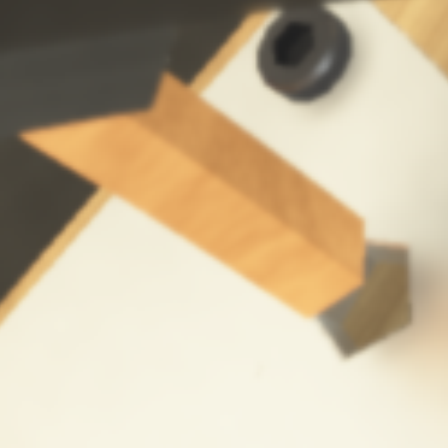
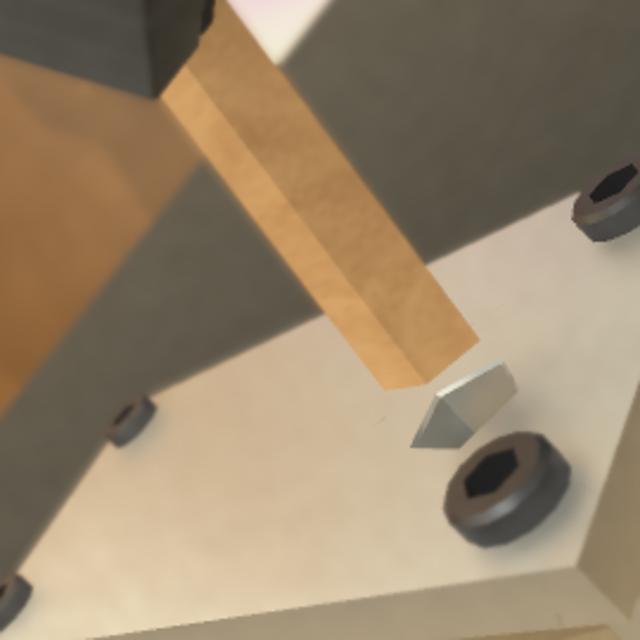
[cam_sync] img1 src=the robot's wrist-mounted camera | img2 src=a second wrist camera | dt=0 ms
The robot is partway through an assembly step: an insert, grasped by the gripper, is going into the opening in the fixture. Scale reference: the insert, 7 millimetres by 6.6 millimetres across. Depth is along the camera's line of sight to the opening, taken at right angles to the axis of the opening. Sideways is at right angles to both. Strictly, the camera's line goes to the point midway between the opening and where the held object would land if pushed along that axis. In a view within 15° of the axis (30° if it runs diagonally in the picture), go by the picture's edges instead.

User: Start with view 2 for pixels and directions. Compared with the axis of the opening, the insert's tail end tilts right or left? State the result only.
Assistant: Right
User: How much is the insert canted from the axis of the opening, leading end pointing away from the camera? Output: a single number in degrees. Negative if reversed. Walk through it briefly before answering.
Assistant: If it were straight, the insert would be seen about 67° from end-on
It's seen about 72° from end-on
Its tail end leans 72 - 67 = 5° farther from the camera, so its leading end points closer to the camera
Final answer: -5
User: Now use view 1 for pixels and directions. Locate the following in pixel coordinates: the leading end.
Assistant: (323,263)
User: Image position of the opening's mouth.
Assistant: (360,294)
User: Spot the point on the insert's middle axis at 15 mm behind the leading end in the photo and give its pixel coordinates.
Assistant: (154,146)
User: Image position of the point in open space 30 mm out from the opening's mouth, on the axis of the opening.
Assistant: (16,101)
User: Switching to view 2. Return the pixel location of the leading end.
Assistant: (433,358)
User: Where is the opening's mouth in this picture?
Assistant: (464,407)
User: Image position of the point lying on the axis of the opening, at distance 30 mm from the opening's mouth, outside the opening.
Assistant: (135,63)
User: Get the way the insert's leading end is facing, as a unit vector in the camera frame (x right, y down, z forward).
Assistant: [0.62, 0.77, 0.13]
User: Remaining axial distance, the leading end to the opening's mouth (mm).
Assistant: 3.7 mm
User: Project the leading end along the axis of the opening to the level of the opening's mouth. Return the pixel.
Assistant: (470,397)
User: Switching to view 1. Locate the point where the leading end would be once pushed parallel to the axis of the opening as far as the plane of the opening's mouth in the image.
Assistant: (356,283)
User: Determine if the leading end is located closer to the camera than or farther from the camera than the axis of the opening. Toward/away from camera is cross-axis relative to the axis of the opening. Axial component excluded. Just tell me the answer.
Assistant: Farther
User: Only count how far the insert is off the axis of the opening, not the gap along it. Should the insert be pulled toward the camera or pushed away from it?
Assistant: pulled
